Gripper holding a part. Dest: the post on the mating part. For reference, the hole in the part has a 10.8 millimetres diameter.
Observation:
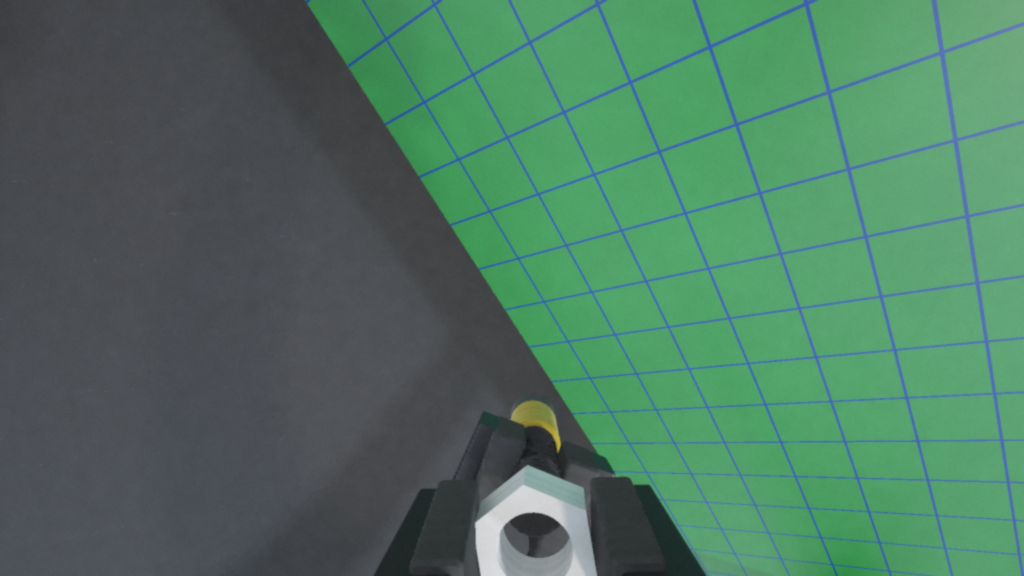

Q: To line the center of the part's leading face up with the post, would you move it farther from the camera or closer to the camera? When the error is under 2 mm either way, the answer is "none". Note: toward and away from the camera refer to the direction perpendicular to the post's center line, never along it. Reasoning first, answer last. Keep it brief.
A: Leading end at [537, 523], post at [536, 507]
Gap along the axis ≈ 2.2 mm
Pushed straight on, it lands at [537, 517]
Its miss has a component of 9.6 px farther from the camera
Scale that way ≈ 6.28 px/mm
Offset = 9.6 / 6.28 = 1.5 mm
So: none
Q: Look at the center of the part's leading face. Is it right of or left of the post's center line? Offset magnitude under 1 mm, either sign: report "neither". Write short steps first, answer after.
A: Leading end at [537, 523], post at [536, 507]
Gap along the axis ≈ 2.2 mm
Pushed straight on, it lands at [537, 517]
Its miss has a component of 0.5 px right
Scale that way ≈ 6.27 px/mm
Offset = 0.5 / 6.27 = 0.1 mm
So: neither
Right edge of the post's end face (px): [566, 507]
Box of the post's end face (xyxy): [506, 477, 566, 537]
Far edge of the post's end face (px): [537, 537]
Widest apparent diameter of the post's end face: 60 px
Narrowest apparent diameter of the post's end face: 59 px
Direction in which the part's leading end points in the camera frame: [0.10, 0.00, 1.00]
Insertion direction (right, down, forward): [0.03, 0.00, 1.00]
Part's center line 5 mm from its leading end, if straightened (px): [537, 538]
